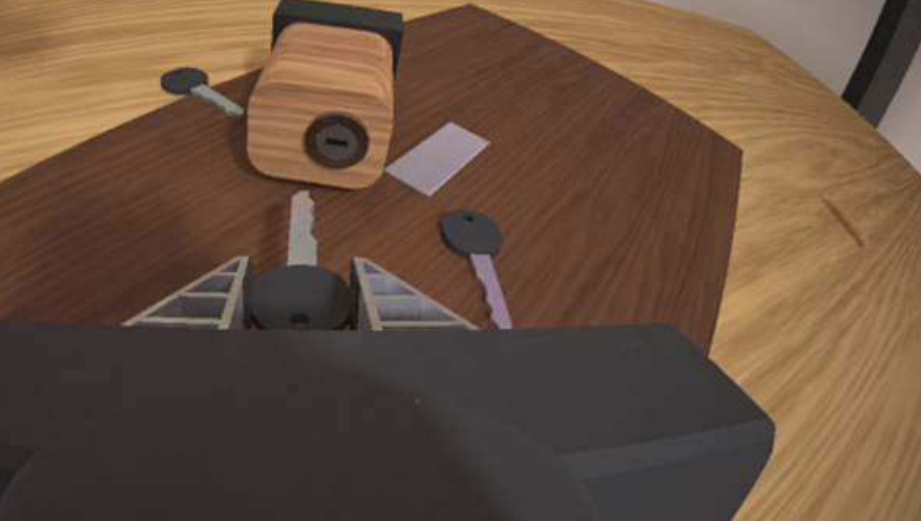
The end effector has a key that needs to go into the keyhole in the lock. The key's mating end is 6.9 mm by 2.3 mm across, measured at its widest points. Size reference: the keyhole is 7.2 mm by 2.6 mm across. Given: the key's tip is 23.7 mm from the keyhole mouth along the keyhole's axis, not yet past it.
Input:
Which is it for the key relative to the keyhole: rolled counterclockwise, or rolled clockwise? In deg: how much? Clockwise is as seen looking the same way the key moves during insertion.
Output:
4 deg counterclockwise
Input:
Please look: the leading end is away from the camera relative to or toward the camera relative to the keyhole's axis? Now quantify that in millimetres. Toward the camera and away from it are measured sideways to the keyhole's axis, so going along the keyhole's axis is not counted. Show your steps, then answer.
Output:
Leading end at (304, 194), keyhole at (336, 142)
Gap along the axis ≈ 23.7 mm
Pushed straight in, it lands at (314, 148)
Its miss has a component of 9.8 px away from the camera
Scale that way ≈ 2.6 px/mm
Offset = 9.8 / 2.6 = 3.8 mm
=> 3.8 mm away
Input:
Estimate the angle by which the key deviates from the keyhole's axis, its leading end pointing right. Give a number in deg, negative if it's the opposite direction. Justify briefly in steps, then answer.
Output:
Leading end at (304, 194)
50 mm back along its center line: (300, 324)
If it were straight, that would be at (274, 336)
The difference has a component of 22.7 px right
At about 4.62 px/mm, that's 22.7 / 4.62 = 4.9 mm
Its tail end leans asin(4.9 / 50) = 6° that way, so its leading end points left
=> -6
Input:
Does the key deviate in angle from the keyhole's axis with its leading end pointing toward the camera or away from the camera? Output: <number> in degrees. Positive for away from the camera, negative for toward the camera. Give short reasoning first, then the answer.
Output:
Leading end at (304, 194)
50 mm back along its center line: (300, 324)
If it were straight, that would be at (274, 336)
The difference has a component of 14.8 px toward the camera
At about 2.68 px/mm, that's 14.8 / 2.68 = 5.5 mm
Its tail end leans asin(5.5 / 50) = 6° that way, so its leading end points away from the camera
=> 6
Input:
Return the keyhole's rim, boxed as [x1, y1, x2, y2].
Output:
[325, 137, 348, 147]
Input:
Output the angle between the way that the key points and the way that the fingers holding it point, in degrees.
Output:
18
